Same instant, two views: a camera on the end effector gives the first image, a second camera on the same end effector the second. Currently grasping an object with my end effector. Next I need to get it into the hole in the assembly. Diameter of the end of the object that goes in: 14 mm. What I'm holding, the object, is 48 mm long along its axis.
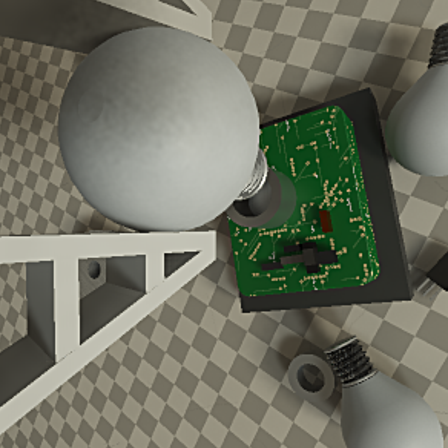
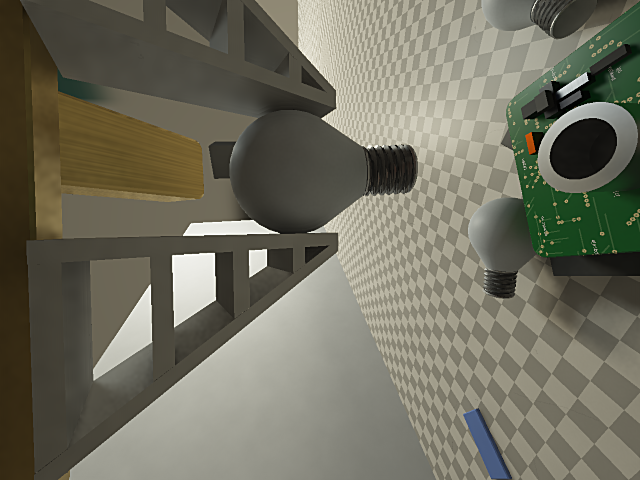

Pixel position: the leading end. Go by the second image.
(407, 169)

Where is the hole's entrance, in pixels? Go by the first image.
(250, 195)

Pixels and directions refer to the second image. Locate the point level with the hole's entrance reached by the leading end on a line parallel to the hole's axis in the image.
(524, 166)

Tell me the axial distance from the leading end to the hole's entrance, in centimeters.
3.94 cm

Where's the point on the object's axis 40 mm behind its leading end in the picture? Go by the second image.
(263, 176)

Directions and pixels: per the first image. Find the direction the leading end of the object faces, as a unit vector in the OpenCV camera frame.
[0.50, 0.04, 0.87]

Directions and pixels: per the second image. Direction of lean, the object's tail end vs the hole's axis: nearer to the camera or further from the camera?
further

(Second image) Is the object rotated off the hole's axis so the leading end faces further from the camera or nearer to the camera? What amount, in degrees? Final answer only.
nearer, 2°

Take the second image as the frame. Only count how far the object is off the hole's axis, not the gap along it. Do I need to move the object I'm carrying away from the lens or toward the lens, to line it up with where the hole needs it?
I need to move it toward the lens.

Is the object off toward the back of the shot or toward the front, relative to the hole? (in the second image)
Toward the back

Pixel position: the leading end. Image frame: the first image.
(240, 171)

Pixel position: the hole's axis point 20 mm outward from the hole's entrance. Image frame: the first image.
(222, 188)

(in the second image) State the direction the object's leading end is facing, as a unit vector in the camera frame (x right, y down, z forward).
[0.99, -0.08, 0.14]

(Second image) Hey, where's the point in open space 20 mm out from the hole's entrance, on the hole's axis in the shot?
(512, 150)

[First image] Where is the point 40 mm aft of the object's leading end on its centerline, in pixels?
(130, 123)

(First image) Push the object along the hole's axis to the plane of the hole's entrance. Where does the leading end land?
(294, 190)

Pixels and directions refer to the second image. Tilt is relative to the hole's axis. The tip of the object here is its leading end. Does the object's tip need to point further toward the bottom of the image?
Yes

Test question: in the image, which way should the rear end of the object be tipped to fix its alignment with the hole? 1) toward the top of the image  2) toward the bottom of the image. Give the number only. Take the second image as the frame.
1

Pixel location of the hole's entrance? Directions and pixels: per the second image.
(579, 149)

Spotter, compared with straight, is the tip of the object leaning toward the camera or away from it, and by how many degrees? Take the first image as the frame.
Away from the camera, 2°

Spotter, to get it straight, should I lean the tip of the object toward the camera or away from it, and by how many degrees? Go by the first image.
Toward the camera, 2°
